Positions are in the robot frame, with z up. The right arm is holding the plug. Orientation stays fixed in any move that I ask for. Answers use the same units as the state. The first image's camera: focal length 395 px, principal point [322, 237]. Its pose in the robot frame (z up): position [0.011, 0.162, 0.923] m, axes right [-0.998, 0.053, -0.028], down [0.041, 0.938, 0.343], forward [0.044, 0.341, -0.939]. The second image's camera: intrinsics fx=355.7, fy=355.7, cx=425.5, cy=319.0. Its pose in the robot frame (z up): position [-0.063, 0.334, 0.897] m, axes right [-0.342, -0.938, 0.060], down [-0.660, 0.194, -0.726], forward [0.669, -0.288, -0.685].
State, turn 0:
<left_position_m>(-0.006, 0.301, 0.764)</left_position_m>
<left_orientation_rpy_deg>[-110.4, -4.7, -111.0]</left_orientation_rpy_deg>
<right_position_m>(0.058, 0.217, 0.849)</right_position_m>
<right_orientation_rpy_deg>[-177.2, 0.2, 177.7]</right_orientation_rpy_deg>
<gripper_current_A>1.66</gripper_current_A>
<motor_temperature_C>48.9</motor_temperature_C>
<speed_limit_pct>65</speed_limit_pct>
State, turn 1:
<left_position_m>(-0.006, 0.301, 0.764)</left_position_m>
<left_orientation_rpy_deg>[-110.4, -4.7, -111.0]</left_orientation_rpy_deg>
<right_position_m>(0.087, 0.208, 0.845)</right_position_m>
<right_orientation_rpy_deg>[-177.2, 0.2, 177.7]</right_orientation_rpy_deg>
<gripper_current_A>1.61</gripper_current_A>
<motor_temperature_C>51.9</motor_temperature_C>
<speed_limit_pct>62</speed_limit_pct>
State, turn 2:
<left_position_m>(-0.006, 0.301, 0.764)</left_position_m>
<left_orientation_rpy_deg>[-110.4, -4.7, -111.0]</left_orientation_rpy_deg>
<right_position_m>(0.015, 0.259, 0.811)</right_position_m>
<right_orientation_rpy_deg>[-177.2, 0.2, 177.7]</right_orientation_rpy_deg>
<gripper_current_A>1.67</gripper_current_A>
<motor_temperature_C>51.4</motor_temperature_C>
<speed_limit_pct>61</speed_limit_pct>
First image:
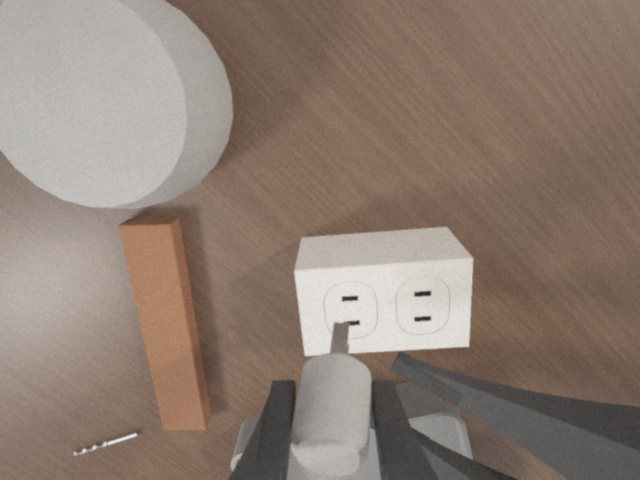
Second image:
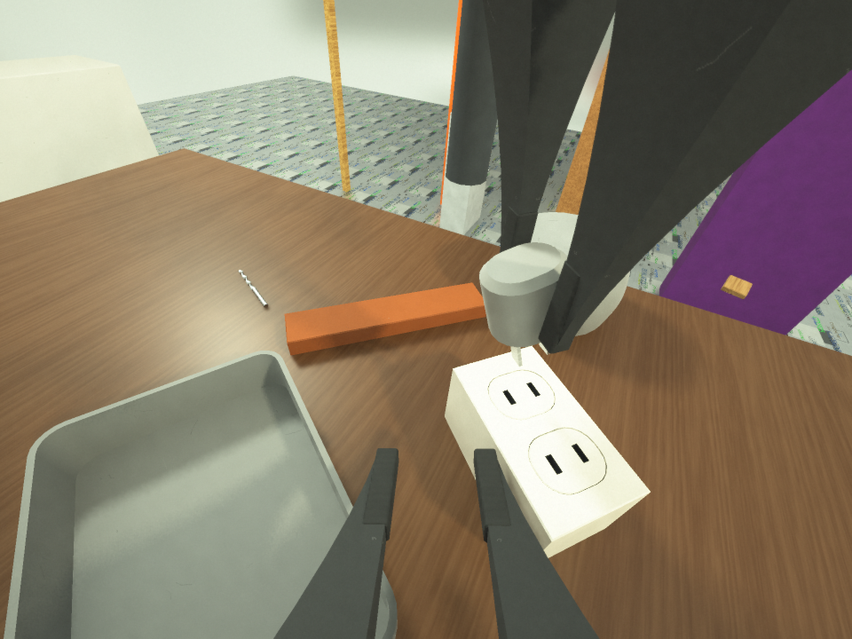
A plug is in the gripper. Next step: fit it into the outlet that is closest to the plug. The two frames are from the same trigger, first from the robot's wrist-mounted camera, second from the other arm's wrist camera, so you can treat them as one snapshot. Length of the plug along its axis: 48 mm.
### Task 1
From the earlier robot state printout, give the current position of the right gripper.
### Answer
(0.015, 0.259, 0.811)
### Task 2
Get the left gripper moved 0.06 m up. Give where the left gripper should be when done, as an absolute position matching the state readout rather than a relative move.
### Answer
(-0.006, 0.301, 0.824)
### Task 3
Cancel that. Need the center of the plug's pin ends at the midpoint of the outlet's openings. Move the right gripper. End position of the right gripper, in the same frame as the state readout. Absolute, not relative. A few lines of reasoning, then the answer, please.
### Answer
Now at (0.015, 0.259, 0.811)
Move by (-0.004, 0.002, -0.020)
x: 0.015 - 0.004 = 0.011
y: 0.259 + 0.002 = 0.261
z: 0.811 - 0.020 = 0.791
Answer: (0.011, 0.261, 0.791)
